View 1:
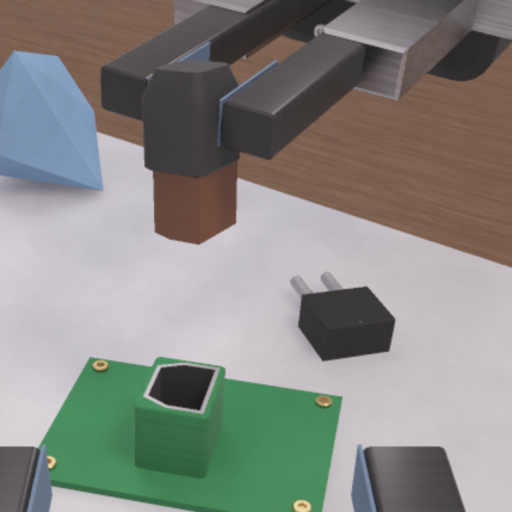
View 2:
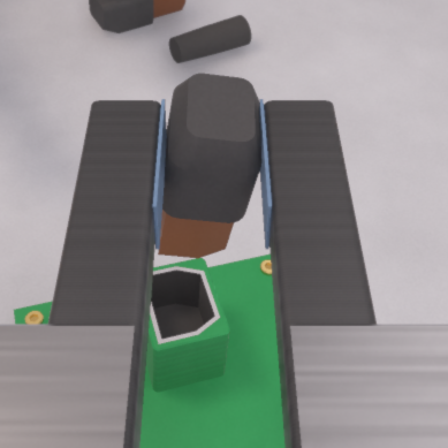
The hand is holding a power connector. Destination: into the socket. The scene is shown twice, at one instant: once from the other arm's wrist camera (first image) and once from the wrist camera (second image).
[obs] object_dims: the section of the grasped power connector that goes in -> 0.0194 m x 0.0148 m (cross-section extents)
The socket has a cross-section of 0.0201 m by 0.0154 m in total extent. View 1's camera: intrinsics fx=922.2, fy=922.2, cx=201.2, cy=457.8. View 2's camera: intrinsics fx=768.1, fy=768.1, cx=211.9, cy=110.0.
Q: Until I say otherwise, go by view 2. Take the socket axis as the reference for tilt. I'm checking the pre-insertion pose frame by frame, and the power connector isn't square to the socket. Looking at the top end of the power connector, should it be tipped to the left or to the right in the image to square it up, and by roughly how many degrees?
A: To the left, about 6°
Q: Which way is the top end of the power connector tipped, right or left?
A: It's tipped right.
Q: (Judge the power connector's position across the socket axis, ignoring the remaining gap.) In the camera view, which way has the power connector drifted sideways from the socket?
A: To the right
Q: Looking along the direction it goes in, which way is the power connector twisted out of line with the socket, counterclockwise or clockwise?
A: It's twisted 17° clockwise out of line.
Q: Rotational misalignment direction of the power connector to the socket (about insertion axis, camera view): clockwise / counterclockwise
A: clockwise
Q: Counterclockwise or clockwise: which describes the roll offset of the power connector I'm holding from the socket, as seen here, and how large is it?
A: Clockwise, 17°.
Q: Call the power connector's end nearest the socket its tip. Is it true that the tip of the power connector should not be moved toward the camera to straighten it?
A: No
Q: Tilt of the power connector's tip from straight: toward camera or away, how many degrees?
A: Away, 7°
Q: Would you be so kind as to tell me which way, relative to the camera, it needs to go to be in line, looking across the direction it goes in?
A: Away from the camera
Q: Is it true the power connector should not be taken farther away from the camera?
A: No
